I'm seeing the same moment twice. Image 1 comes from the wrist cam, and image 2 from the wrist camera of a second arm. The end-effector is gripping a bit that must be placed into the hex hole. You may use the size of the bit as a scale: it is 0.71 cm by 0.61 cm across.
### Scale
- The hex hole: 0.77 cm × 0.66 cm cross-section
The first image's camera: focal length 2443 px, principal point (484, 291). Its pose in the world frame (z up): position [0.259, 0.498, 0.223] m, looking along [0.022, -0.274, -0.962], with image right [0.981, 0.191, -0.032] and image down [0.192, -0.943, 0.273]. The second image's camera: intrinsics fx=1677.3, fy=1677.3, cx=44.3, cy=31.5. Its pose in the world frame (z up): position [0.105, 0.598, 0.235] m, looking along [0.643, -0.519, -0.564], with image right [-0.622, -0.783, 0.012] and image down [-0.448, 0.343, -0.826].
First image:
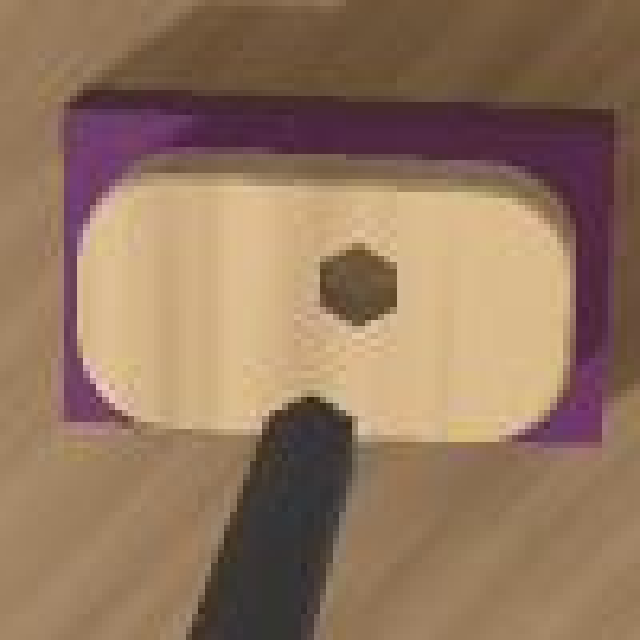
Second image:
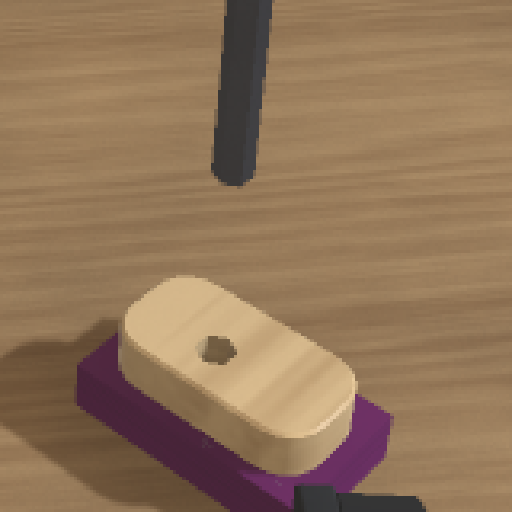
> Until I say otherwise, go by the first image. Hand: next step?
It's lined up and straight, so slide it straight in.
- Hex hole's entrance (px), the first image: (357, 285)
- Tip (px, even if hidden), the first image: (311, 438)
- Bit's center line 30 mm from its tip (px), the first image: (261, 607)
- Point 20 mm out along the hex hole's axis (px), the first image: (336, 354)
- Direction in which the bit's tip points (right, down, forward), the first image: [0.03, -0.27, 0.96]
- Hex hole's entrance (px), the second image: (216, 349)
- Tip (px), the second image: (232, 175)
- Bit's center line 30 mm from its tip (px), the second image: (247, 24)
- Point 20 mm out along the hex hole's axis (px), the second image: (224, 265)
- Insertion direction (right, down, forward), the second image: [-0.01, 0.83, 0.56]
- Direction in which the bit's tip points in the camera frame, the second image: [-0.01, 0.83, 0.56]
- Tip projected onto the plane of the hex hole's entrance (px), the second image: (215, 349)
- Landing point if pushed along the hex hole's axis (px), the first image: (357, 285)
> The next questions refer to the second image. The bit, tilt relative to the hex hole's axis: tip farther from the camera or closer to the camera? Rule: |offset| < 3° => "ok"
ok
